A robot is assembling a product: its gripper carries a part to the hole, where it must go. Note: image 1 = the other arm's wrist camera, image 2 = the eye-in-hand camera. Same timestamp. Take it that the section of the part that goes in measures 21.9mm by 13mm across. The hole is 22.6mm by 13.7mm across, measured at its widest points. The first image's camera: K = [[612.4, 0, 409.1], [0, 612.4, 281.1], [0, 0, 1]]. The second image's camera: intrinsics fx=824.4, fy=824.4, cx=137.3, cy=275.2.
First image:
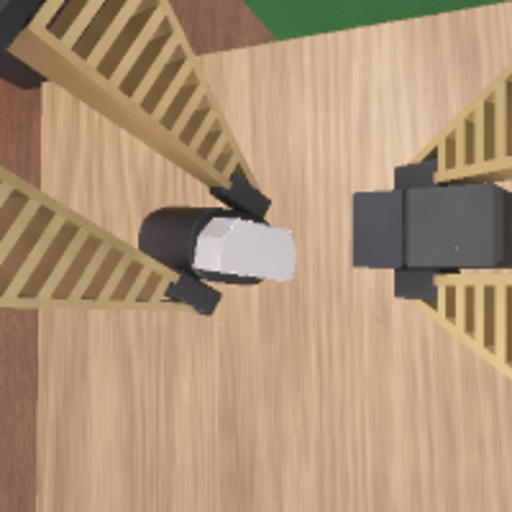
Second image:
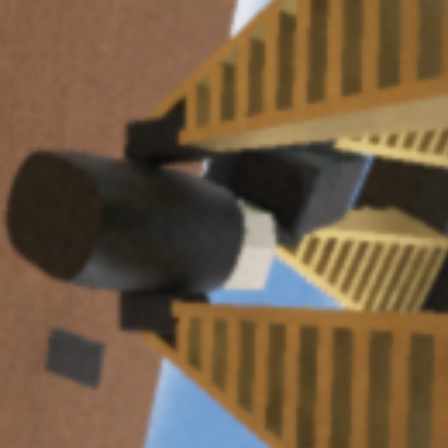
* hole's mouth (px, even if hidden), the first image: [377, 234]
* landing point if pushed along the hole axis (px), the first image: [358, 248]
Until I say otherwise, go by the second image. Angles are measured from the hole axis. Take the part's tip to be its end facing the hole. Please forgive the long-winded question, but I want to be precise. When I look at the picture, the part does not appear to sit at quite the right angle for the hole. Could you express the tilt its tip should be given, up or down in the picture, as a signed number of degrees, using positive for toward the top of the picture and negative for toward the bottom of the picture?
+16°
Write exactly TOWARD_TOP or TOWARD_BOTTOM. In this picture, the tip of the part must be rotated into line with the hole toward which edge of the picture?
TOWARD_TOP
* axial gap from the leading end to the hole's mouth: 27.4 mm
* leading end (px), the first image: [261, 250]
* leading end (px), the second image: [231, 235]
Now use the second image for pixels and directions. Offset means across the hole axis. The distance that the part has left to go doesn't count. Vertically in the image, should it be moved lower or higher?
Higher
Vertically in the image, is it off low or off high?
Low
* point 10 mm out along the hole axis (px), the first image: [341, 235]
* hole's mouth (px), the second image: [256, 182]
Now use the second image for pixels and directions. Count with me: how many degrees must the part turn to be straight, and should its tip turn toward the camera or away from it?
11 degrees, away from the camera.
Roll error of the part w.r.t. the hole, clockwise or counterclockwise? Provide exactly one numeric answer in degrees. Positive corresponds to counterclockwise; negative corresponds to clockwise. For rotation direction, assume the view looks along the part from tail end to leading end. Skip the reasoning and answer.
5
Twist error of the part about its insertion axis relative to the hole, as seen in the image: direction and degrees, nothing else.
counterclockwise 5°
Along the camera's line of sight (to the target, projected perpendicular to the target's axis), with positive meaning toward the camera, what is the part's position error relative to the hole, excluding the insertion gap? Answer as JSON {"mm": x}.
{"mm": 4.9}
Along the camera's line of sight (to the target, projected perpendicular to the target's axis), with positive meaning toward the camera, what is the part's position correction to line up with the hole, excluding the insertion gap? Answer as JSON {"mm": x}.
{"mm": -4.9}
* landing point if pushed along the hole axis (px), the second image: [287, 215]
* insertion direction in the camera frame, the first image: [0.91, 0.00, -0.42]
